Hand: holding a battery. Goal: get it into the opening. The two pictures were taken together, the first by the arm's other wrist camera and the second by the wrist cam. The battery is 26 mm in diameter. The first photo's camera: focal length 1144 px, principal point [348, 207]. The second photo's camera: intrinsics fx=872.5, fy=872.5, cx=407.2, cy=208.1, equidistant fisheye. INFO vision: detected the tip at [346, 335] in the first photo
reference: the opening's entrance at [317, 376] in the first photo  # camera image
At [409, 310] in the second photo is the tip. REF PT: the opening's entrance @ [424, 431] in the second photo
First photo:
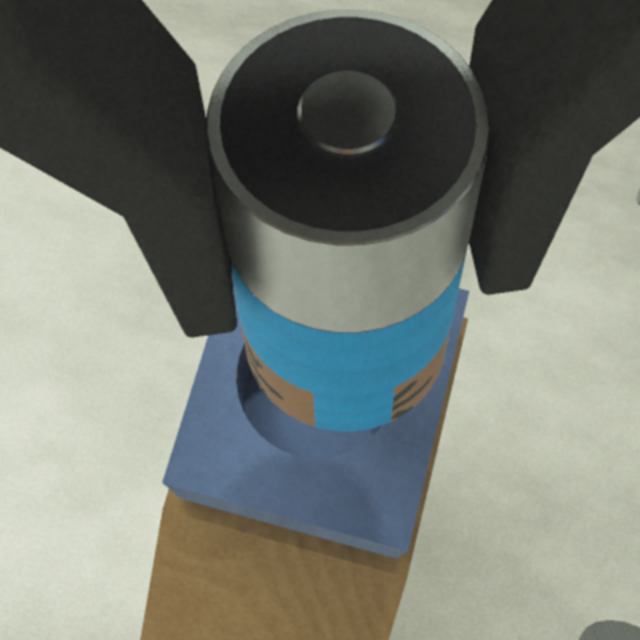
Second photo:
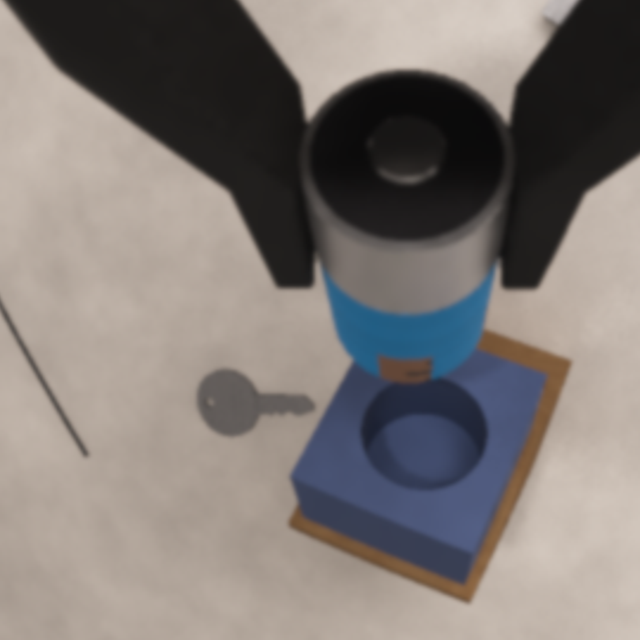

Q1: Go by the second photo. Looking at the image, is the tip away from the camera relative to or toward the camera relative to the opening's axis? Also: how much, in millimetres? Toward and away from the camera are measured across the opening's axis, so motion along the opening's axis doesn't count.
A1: 3.4 mm away
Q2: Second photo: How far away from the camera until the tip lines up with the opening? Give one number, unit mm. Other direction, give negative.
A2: -3.4
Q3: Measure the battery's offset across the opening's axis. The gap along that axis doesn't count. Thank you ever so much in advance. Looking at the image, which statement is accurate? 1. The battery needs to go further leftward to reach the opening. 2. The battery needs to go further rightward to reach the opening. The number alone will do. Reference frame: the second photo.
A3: 2
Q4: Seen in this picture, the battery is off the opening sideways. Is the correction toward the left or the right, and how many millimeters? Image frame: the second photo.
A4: Toward the right, 3.3 mm
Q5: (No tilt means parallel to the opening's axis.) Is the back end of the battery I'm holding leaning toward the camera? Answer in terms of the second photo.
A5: Yes.
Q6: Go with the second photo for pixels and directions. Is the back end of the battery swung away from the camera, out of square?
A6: No
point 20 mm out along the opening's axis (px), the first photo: [317, 349]
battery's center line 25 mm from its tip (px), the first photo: [346, 245]
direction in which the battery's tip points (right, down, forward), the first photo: [-0.01, 0.49, 0.87]
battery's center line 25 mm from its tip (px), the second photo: [408, 245]
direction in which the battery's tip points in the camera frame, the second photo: [0.01, 0.48, 0.88]
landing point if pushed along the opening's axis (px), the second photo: [408, 416]
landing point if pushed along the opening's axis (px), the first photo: [339, 394]
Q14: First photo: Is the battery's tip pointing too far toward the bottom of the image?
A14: Yes
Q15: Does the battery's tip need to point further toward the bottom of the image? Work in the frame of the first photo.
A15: No
